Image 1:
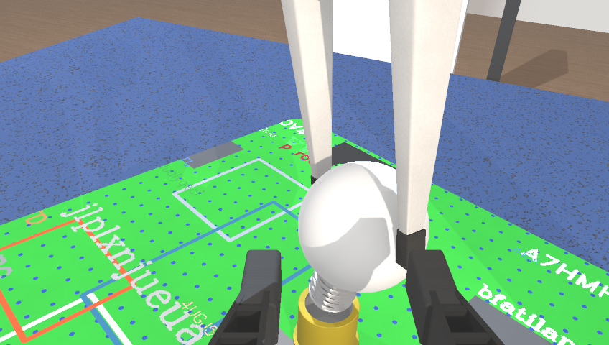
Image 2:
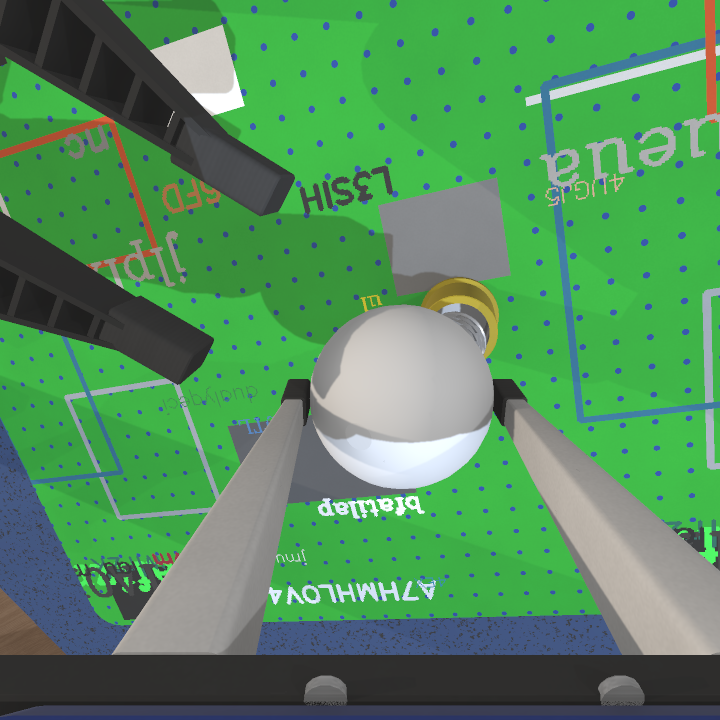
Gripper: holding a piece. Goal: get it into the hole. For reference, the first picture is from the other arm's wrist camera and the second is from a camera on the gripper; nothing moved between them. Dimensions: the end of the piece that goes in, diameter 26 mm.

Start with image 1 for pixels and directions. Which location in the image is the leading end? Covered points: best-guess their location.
(330, 292)
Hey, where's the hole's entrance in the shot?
(329, 303)
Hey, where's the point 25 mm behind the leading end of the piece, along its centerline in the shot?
(342, 267)
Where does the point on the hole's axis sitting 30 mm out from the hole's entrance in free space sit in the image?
(333, 262)
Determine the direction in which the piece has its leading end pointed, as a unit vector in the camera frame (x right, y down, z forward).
[-0.21, 0.67, 0.71]
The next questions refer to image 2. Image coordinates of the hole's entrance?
(458, 333)
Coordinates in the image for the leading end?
(457, 340)
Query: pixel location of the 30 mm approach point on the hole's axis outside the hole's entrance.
(457, 356)
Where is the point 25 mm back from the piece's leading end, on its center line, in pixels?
(437, 359)
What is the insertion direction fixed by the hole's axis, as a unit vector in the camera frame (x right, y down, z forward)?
[0.19, -0.34, 0.92]
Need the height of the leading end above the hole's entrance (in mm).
9
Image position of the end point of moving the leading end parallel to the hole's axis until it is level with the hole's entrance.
(457, 333)
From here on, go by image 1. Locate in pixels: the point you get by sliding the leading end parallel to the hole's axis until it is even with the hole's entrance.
(329, 303)
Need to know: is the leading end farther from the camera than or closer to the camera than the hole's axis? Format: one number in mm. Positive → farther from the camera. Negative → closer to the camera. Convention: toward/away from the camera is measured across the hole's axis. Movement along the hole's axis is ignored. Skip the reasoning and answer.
0
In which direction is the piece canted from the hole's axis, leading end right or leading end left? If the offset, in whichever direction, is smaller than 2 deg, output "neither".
left
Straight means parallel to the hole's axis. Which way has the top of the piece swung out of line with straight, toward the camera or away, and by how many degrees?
Toward the camera, 13°
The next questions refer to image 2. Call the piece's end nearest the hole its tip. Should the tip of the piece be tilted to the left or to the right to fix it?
The tip should be tilted to the left.
